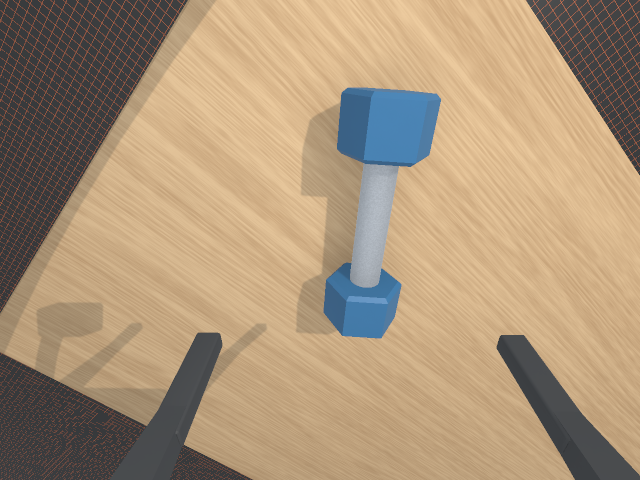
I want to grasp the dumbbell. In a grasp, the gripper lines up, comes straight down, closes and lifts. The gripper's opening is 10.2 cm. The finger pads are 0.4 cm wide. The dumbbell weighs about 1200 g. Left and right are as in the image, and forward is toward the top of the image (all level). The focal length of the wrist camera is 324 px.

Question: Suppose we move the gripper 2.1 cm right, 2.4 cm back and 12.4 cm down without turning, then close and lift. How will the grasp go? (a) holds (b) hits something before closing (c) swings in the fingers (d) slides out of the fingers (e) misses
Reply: d
